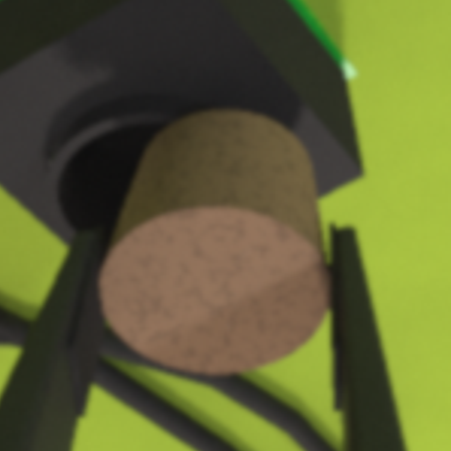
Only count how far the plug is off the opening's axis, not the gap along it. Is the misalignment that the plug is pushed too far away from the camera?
No

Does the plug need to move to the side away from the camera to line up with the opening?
Yes

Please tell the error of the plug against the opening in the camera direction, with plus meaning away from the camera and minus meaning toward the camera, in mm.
-7.5 mm

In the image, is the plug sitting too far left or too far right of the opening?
Right

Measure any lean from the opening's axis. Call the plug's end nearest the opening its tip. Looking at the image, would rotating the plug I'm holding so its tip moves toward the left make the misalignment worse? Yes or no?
No
